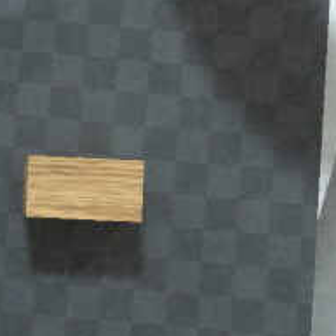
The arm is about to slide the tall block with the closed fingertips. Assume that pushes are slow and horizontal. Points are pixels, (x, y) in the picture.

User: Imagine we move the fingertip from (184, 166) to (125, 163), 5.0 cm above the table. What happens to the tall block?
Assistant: It slides, and turns counterclockwise by about 15° (seen from above).
